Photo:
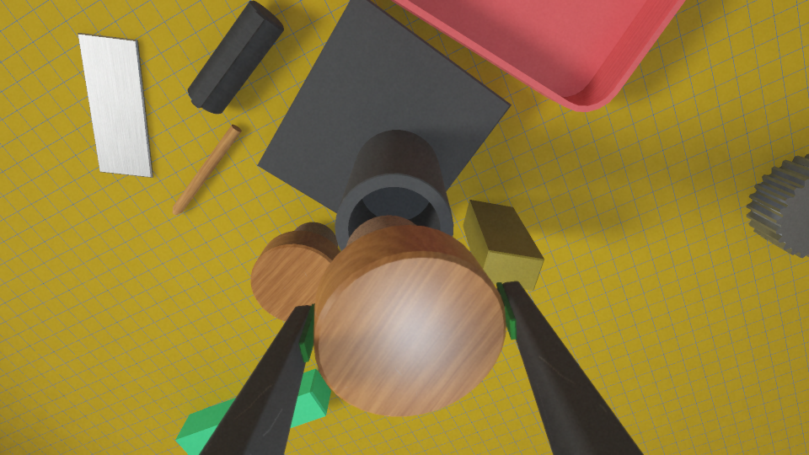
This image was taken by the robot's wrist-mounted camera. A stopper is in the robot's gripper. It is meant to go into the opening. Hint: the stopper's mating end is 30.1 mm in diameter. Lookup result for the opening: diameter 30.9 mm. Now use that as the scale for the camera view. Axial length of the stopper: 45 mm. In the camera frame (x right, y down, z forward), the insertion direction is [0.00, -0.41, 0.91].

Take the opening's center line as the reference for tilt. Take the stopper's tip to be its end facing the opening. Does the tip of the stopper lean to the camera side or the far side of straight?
It leans to the far side, by 3°.

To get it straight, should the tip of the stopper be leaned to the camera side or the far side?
Lean it 3° to the camera side.

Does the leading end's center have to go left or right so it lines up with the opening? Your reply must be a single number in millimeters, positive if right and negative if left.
1.9

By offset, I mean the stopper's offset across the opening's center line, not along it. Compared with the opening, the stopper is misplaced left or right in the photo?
Left

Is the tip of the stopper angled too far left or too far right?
Too far left

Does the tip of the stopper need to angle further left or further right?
Further right
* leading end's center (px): (386, 254)
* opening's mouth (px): (394, 230)
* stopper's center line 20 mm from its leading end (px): (396, 286)
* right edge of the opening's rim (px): (440, 233)
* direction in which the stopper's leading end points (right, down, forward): [-0.16, -0.37, 0.92]
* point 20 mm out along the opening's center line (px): (393, 258)
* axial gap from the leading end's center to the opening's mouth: 15.5 mm
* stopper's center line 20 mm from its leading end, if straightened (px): (384, 289)
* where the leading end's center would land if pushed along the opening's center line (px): (388, 233)
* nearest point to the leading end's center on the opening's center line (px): (393, 251)
